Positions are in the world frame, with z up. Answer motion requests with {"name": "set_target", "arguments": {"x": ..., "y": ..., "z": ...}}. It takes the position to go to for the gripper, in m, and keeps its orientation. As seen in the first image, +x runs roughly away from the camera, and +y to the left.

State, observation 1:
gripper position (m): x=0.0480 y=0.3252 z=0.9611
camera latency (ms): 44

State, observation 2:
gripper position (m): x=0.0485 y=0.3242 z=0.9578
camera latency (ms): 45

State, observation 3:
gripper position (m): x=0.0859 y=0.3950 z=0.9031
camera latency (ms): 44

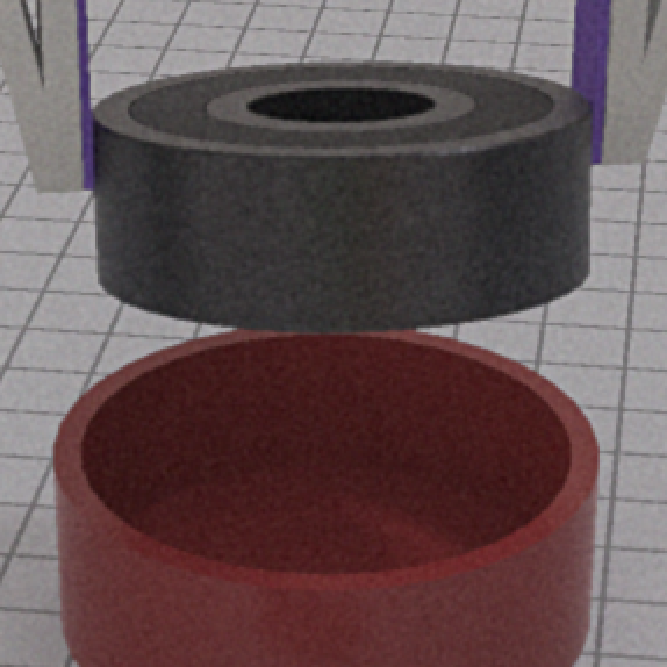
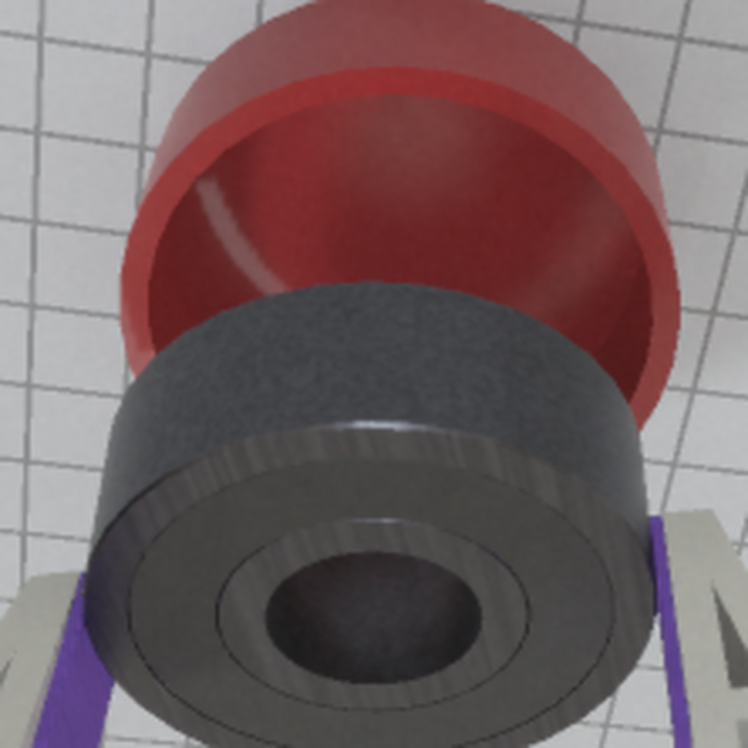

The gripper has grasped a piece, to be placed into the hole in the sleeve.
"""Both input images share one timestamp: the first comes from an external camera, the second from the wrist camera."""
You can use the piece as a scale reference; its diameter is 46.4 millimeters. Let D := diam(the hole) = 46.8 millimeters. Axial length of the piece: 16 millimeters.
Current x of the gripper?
0.0859 m

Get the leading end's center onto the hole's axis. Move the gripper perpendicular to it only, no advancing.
{"name": "set_target", "arguments": {"x": 0.0796, "y": 0.3960, "z": 0.9031}}

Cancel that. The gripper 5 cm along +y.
{"name": "set_target", "arguments": {"x": 0.0859, "y": 0.4450, "z": 0.9031}}

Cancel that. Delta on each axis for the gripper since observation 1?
x=0.0379 y=0.0698 z=-0.0580
